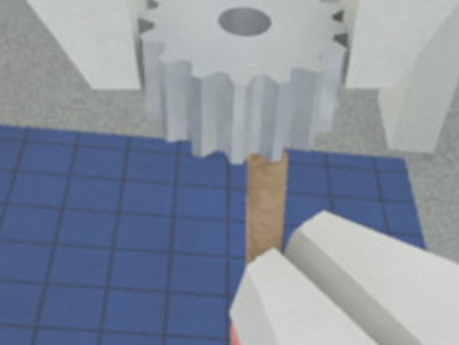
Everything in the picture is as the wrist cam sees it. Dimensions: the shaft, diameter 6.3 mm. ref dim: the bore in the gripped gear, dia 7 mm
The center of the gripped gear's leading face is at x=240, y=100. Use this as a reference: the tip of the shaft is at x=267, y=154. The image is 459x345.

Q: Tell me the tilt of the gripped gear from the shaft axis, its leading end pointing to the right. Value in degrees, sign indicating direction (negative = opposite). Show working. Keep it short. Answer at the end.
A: Leading end at x=240, y=100
10 mm back along its center line: x=244, y=27
If it were straight, that would be at x=240, y=27
The difference has a component of 3.7 px to the right
At about 7.67 px/mm, that's 3.7 / 7.67 = 0.5 mm
Its back end leans asin(0.5 / 10) = 3° that way, so its leading end points to the left
Answer: -3
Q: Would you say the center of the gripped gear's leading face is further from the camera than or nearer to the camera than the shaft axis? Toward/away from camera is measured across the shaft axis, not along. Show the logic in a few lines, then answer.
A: Leading end at x=240, y=100, shaft at x=267, y=154
Gap along the axis ≈ 9.5 mm
Pushed straight on, it lands at x=240, y=158
Its miss has a component of 4.4 px nearer to the camera
Scale that way ≈ 4.21 px/mm
Offset = 4.4 / 4.21 = 1.0 mm
Answer: Nearer
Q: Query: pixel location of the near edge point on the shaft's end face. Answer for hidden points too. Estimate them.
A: x=267, y=166
